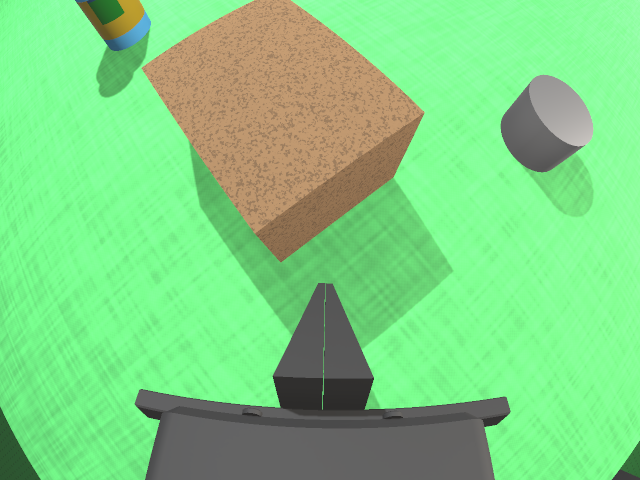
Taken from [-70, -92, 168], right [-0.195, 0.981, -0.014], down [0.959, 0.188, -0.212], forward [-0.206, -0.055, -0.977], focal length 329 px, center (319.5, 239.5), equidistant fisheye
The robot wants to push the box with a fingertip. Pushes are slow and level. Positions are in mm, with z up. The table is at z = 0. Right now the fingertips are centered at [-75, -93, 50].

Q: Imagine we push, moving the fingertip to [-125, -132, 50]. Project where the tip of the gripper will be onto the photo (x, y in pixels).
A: [255, 153]

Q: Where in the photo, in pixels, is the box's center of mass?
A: [275, 120]

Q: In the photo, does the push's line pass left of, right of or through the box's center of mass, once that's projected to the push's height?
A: Left of it

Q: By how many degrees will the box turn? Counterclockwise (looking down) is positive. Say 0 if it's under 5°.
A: -11

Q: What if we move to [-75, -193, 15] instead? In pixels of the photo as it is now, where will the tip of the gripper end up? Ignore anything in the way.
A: [140, 257]

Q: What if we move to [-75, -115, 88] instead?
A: [241, 273]

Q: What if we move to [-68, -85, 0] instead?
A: [337, 316]

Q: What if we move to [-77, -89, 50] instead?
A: [338, 292]

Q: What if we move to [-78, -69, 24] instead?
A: [380, 302]

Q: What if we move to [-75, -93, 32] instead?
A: [325, 298]

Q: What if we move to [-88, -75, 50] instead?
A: [380, 269]
